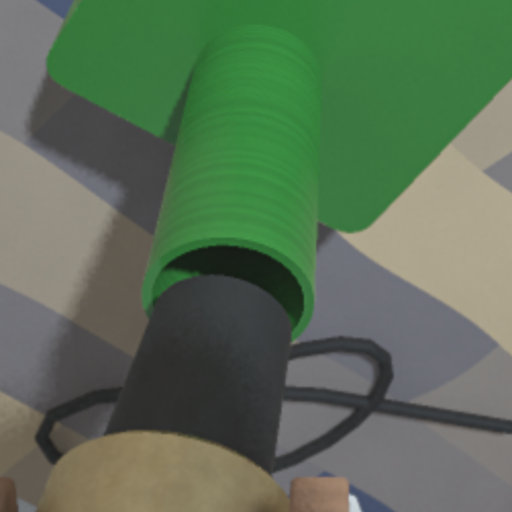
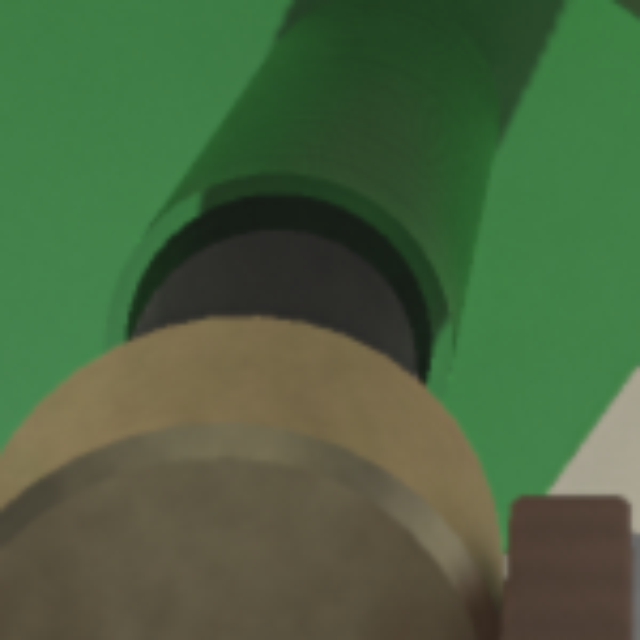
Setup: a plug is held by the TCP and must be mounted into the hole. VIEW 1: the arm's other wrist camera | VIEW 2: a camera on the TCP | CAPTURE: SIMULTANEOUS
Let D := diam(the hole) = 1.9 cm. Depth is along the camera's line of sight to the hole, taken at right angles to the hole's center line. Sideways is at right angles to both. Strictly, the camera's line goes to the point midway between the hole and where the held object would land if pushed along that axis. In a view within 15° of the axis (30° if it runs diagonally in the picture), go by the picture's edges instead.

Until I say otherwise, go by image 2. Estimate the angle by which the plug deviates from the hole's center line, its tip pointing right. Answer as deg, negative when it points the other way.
-5
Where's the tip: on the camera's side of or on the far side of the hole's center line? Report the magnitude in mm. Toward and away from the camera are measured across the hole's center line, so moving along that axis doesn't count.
camera's side, 0.1 mm
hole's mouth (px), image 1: (228, 301)
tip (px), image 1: (222, 326)
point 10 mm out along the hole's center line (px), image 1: (219, 367)
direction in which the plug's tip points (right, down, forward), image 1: [0.10, -0.53, 0.84]
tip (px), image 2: (272, 371)
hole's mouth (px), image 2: (278, 344)
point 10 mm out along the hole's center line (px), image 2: (248, 415)
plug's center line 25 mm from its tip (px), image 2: (234, 589)
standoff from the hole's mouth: 3.9 mm
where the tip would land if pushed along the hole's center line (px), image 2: (283, 344)
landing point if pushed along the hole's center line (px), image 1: (225, 301)
